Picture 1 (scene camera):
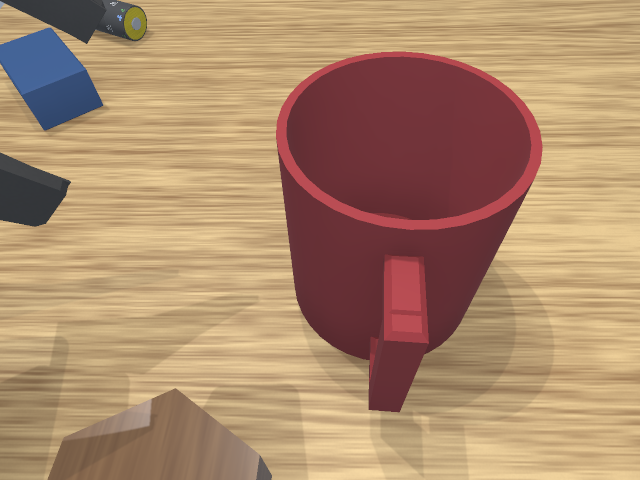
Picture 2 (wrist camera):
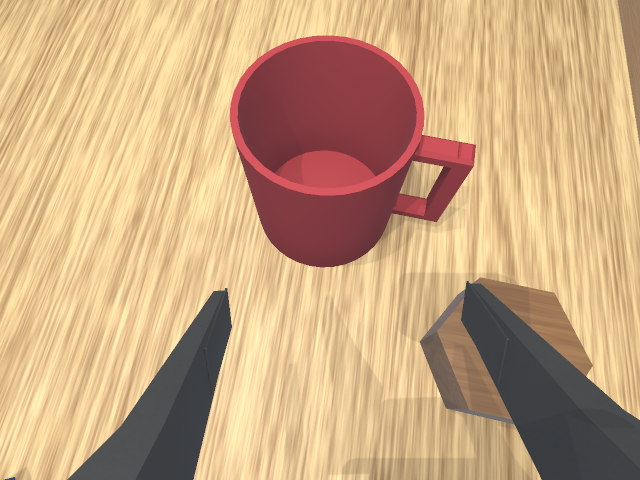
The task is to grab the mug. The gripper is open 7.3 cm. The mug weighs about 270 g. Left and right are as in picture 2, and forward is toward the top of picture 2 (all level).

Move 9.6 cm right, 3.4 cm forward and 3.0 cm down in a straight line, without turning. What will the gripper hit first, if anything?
Nothing
